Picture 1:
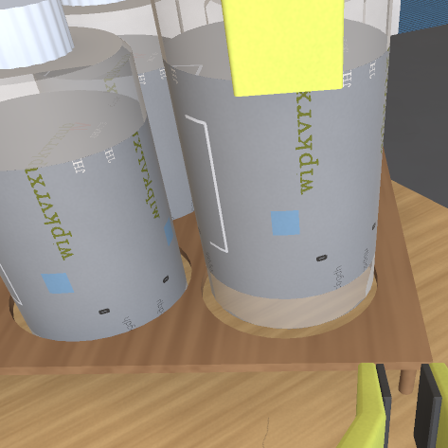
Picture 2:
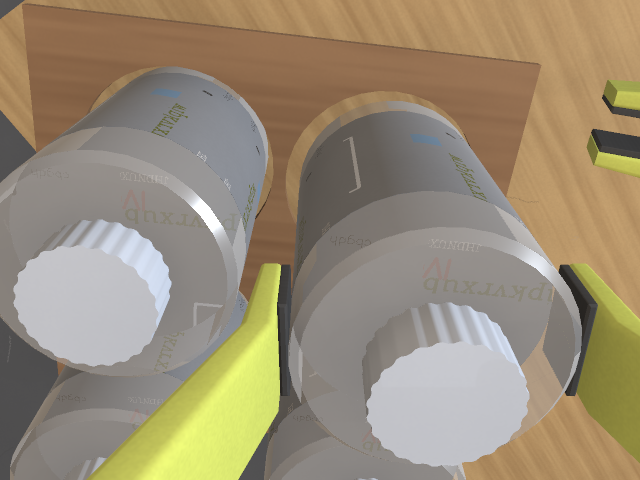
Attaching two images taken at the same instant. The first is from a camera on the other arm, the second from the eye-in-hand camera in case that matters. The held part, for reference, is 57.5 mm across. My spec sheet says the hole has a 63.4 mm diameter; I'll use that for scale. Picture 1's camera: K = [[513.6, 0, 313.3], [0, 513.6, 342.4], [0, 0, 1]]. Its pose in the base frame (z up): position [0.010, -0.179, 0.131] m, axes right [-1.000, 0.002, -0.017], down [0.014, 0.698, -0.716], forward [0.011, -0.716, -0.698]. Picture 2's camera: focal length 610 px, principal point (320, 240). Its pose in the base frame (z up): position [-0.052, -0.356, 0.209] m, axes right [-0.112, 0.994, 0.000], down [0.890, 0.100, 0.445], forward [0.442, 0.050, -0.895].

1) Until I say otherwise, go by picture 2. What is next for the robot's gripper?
It's lined up and straight, so push it straight in.
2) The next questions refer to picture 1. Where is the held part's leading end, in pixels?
(292, 277)
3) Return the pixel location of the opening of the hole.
(289, 277)
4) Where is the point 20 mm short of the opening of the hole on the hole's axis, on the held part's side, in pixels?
(286, 229)
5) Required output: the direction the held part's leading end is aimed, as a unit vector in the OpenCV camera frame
[0.03, 0.71, 0.70]
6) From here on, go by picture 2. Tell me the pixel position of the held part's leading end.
(386, 185)
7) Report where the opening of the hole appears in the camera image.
(380, 186)
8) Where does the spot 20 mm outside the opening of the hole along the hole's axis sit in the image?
(386, 210)
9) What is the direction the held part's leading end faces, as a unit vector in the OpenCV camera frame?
[0.00, -0.45, 0.89]
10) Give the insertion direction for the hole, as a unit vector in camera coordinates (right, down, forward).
[0.00, -0.45, 0.90]
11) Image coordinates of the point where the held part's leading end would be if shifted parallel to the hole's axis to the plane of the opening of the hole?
(386, 184)
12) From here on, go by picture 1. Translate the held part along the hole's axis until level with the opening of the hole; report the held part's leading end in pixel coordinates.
(292, 280)
